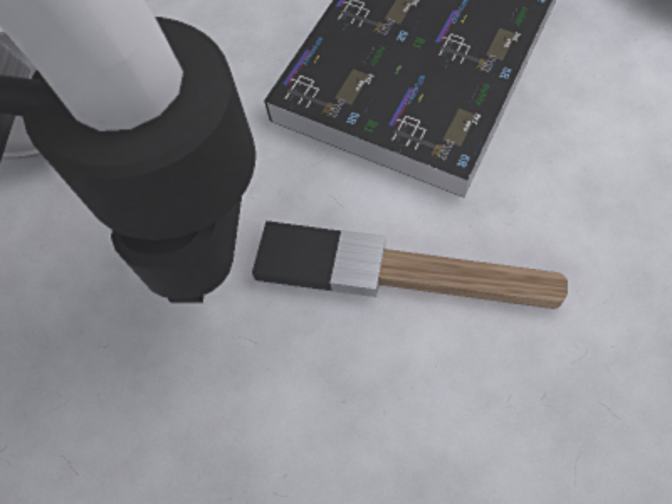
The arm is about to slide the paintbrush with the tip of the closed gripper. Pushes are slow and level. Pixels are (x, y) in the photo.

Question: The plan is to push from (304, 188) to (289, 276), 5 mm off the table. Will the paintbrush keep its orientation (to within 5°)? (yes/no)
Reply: no

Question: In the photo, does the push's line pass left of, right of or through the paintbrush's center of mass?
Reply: Left of it

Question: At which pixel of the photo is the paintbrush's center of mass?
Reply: (391, 268)

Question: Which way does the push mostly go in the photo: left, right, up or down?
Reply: down
